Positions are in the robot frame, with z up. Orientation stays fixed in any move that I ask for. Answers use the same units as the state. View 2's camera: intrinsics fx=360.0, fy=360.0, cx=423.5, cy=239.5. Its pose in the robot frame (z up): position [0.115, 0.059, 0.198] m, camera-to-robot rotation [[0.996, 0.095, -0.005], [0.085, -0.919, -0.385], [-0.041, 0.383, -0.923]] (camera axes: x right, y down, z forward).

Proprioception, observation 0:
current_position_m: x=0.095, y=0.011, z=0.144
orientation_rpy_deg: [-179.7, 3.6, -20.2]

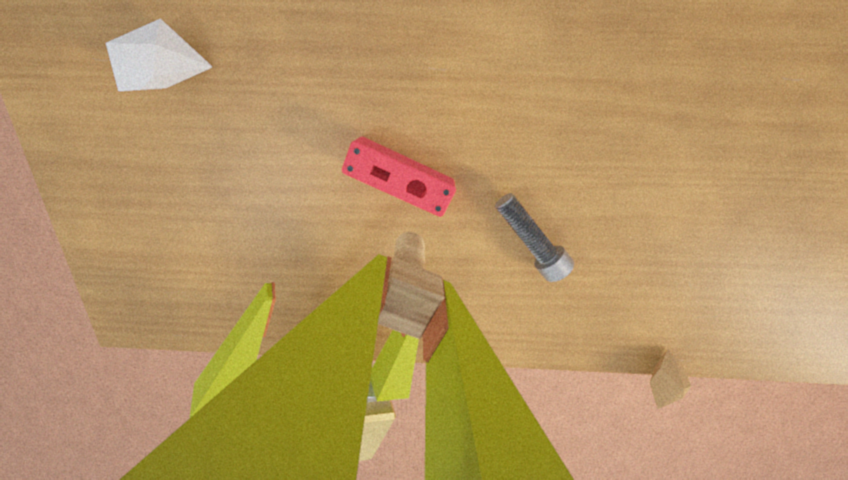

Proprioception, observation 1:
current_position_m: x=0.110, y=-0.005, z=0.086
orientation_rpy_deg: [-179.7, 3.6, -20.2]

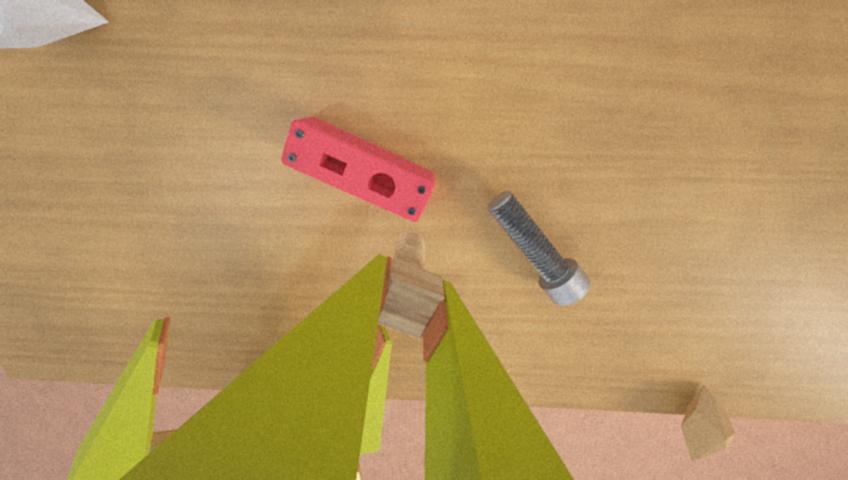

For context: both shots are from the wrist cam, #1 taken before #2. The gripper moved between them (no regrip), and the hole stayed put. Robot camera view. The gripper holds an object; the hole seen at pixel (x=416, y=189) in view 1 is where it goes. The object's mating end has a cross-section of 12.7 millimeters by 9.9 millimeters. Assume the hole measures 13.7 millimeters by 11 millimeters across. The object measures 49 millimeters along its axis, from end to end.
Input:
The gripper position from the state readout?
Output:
x=0.110, y=-0.005, z=0.086
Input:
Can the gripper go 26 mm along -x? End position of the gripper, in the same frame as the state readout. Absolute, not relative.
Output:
x=0.084, y=-0.005, z=0.086
